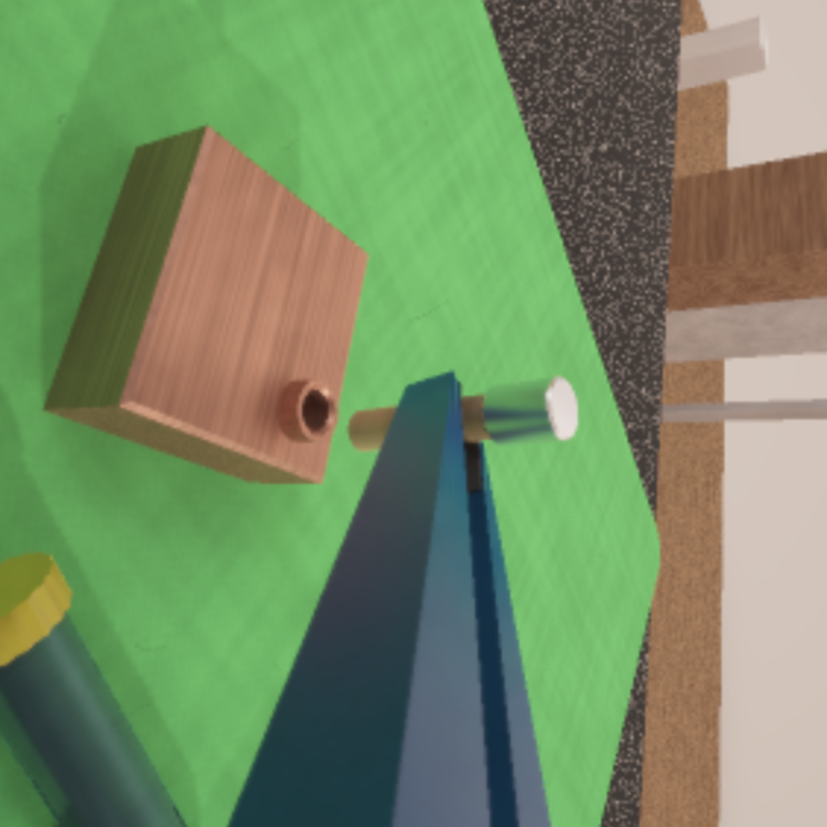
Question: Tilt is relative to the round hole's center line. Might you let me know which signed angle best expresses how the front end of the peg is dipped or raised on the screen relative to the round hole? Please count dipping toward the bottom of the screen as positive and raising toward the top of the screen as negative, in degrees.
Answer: +4°
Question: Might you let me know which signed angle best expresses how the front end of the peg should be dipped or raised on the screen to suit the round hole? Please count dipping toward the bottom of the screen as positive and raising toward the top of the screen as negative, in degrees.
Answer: -4°
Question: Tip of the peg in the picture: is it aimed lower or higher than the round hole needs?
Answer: lower
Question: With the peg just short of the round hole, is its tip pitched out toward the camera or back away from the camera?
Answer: Back away from the camera
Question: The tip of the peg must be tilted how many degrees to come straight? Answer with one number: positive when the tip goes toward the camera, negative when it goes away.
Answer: +3°
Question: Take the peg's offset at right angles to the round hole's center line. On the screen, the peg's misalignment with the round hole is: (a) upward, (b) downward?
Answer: (b) downward
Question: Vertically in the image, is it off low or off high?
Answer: Low
